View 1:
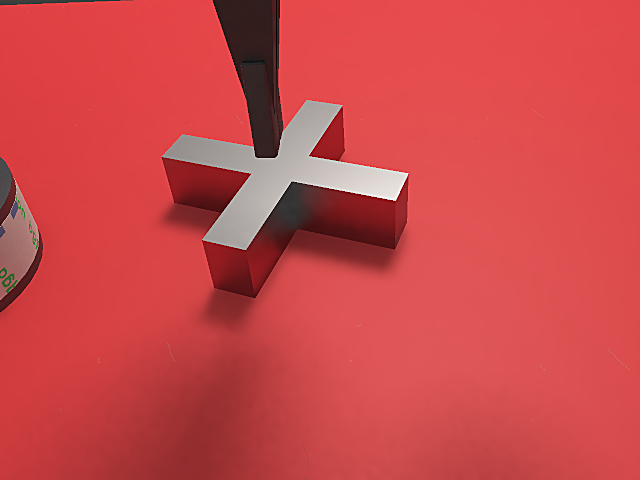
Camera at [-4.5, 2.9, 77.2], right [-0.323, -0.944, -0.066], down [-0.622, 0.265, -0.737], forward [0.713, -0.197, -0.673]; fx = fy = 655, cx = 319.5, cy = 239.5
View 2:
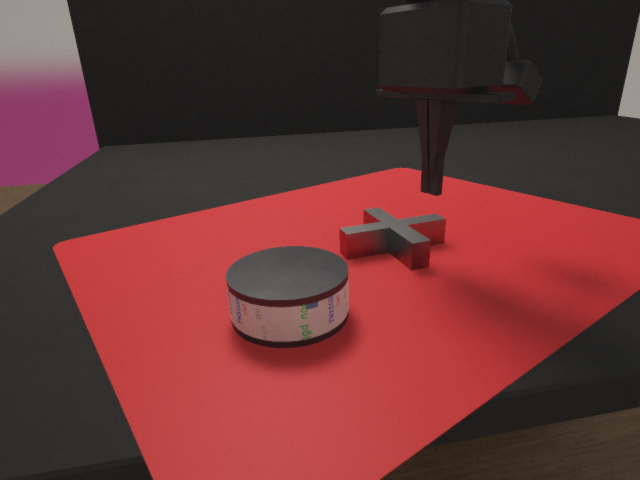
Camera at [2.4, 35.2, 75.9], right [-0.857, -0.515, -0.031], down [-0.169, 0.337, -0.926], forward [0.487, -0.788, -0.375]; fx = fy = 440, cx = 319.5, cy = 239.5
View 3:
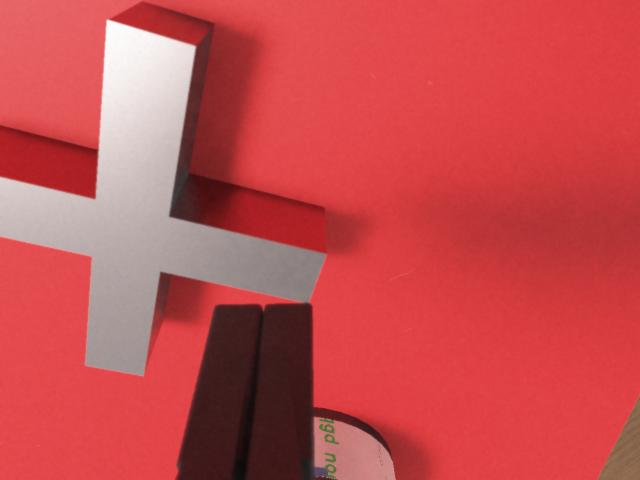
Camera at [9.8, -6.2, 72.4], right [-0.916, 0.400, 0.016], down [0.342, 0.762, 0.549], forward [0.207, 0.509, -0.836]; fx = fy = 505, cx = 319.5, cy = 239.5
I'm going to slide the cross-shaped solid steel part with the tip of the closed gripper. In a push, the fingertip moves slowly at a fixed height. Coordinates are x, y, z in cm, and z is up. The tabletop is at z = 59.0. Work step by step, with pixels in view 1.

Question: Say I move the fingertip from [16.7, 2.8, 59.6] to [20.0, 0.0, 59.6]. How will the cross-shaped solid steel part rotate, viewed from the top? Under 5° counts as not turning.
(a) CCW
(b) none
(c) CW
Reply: Center of mass: [283, 189]
Path: [183, 232] to [232, 172]
Looking along the push, its line passes 3.2 cm left of the center of mass.
Pushing on the left turns it clockwise.
Answer: c
